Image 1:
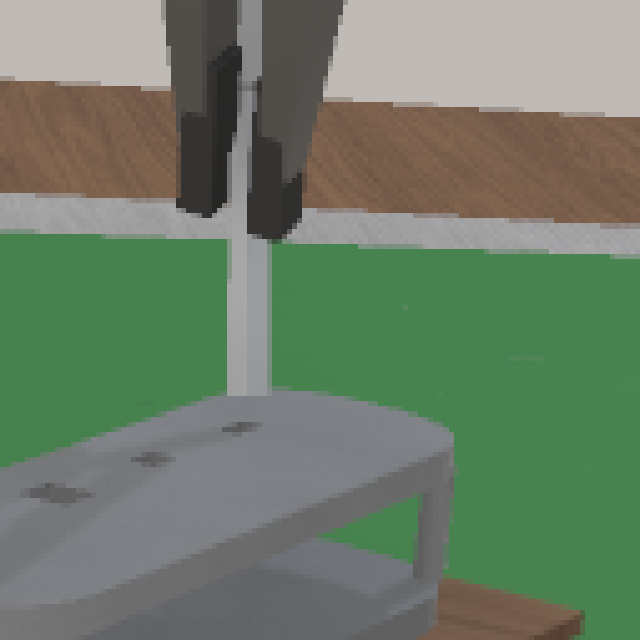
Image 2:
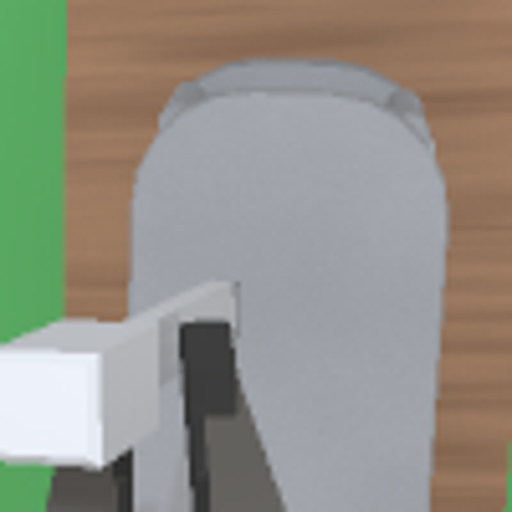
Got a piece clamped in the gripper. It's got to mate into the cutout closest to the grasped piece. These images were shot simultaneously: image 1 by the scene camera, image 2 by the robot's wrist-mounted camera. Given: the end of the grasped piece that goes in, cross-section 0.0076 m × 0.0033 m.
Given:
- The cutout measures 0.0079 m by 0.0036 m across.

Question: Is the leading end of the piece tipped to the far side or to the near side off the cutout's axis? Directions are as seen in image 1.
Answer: Near side
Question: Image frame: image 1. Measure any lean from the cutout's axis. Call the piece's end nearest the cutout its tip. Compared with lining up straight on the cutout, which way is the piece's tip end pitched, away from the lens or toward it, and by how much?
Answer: Toward the lens, 13.0°
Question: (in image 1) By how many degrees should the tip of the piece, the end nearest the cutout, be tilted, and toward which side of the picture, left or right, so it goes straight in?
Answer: 4.9° to the left
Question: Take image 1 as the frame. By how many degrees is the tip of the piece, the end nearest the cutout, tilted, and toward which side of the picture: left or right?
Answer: 4.9° to the right
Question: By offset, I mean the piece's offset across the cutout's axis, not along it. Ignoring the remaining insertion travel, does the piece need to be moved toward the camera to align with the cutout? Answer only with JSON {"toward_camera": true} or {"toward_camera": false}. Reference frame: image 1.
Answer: {"toward_camera": true}
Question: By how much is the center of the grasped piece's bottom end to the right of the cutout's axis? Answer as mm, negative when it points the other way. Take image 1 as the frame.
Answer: 1
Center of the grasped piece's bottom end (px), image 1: (248, 395)
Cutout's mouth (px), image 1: (241, 427)
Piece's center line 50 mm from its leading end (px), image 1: (249, 65)
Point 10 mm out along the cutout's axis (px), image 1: (246, 364)
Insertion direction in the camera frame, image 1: [-0.09, 0.93, 0.36]
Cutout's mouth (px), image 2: (225, 309)
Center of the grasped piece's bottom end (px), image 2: (222, 309)
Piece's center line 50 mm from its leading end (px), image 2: (100, 378)
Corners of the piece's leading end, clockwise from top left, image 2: (209, 280), (234, 280), (234, 338), (210, 337)
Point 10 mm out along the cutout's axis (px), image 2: (219, 333)
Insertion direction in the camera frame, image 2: [0.14, -0.24, 0.96]
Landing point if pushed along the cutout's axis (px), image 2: (224, 298)
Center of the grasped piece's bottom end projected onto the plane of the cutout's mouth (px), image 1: (245, 425)
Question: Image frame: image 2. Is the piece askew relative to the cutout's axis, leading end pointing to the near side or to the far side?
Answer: Far side
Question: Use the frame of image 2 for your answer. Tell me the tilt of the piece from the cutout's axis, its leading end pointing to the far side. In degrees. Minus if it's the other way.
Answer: 6.9
